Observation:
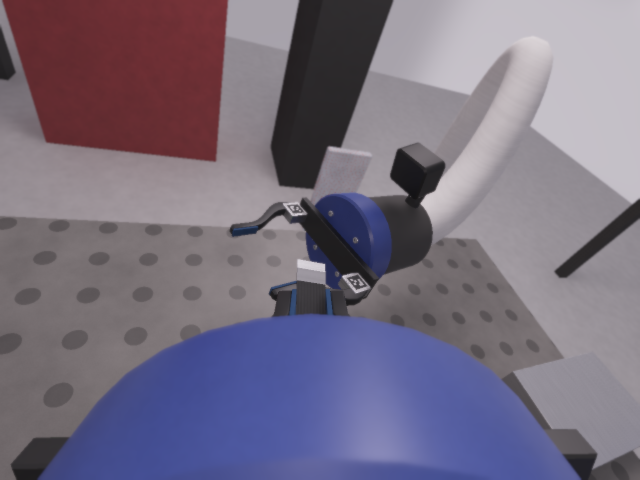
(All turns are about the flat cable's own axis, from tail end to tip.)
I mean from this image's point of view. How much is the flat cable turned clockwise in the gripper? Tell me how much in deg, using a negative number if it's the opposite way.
+19

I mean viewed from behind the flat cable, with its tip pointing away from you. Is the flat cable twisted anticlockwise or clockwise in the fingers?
clockwise

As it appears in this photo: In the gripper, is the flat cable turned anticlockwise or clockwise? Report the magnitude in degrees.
clockwise, 19°
